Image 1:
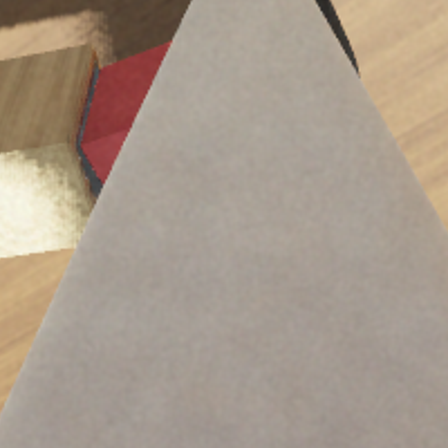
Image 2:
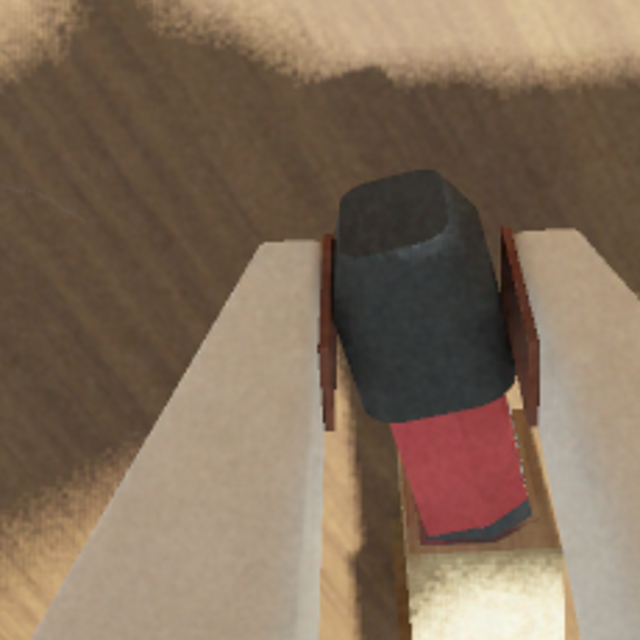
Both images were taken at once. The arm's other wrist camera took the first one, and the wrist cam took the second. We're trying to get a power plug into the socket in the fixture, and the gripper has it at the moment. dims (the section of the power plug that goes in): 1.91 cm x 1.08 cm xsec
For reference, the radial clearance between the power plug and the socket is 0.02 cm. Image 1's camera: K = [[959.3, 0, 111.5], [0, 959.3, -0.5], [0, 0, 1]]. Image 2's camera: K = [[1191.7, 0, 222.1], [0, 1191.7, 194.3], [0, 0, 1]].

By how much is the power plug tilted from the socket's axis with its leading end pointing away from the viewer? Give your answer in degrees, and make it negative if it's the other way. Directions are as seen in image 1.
7

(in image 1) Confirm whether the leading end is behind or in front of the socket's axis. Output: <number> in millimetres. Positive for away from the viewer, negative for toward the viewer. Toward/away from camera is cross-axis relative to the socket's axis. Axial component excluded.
0.0

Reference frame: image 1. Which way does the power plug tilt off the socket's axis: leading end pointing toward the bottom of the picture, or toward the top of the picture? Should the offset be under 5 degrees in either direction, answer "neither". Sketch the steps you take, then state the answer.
Leading end at (107, 136)
30 mm back along its center line: (318, 61)
If it were straight, that would be at (331, 98)
The difference has a component of 38.1 px toward the top of the picture
At about 7.94 px/mm, that's 38.1 / 7.94 = 4.8 mm
Its tail end leans asin(4.8 / 30) = 9° that way, so its leading end points toward the bottom of the picture
So: down

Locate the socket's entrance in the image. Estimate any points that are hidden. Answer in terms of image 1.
(99, 136)

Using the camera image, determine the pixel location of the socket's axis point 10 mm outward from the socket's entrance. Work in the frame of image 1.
(170, 124)

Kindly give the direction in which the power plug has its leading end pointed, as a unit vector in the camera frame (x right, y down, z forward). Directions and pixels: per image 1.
[-0.88, 0.36, 0.30]

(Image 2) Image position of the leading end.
(471, 468)

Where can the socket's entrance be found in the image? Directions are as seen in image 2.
(471, 476)

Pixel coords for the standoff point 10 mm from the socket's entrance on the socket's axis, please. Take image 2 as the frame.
(467, 403)

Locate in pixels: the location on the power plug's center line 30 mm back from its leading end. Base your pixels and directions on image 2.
(401, 241)

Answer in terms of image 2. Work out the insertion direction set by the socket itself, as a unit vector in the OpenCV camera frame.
[0.13, 0.89, 0.44]

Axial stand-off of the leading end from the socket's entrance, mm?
1.2 mm

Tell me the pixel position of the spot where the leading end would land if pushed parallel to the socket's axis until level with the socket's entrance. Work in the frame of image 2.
(472, 477)

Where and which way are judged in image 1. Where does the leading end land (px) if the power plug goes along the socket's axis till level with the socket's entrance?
(99, 137)
